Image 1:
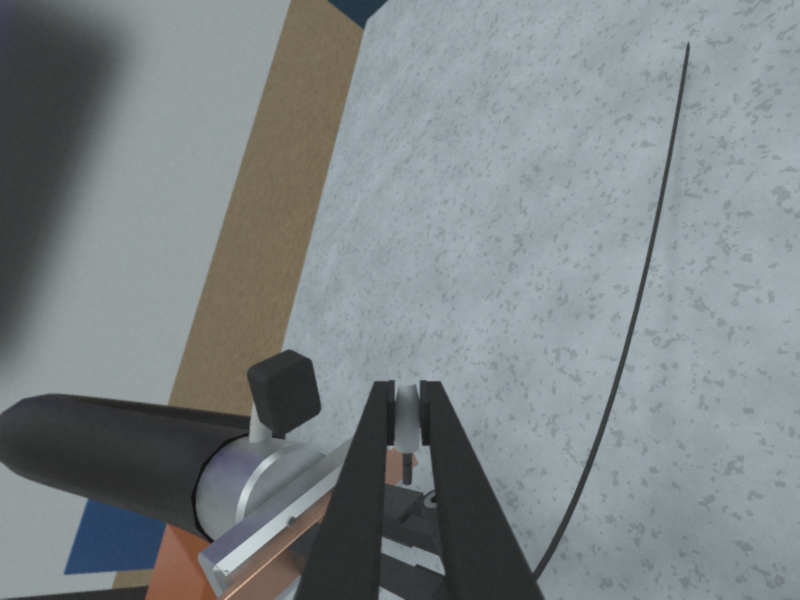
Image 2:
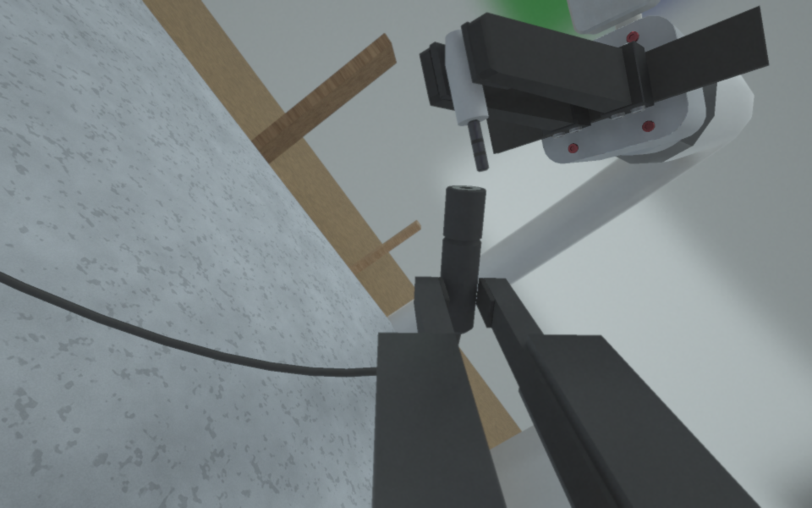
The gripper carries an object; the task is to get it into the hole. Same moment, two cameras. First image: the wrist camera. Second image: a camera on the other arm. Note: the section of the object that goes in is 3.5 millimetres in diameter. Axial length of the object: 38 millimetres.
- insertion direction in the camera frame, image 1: [0.34, 0.93, 0.17]
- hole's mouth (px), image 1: (436, 499)
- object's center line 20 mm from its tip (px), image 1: (407, 430)
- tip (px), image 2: (483, 171)
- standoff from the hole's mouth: 6.1 mm
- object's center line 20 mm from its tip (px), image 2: (468, 99)
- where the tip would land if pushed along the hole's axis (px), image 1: (412, 498)
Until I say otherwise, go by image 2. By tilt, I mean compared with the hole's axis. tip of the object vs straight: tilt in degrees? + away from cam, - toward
-11°
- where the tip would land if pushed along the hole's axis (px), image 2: (481, 192)
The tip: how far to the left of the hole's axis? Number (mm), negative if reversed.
-4.5
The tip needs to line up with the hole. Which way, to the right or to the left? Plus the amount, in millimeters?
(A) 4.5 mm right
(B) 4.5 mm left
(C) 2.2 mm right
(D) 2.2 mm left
B
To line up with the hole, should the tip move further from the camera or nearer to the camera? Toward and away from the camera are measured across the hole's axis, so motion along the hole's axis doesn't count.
further
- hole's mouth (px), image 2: (466, 187)
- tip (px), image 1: (407, 483)
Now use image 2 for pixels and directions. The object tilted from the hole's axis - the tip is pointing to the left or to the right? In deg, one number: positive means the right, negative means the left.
17
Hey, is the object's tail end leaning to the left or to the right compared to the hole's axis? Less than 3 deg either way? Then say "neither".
left
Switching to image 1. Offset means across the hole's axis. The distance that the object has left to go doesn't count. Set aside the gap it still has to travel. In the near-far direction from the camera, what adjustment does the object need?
Move it nearer the camera.
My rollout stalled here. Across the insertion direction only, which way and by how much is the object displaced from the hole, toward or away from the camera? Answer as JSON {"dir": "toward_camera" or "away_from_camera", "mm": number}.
{"dir": "away_from_camera", "mm": 6.0}
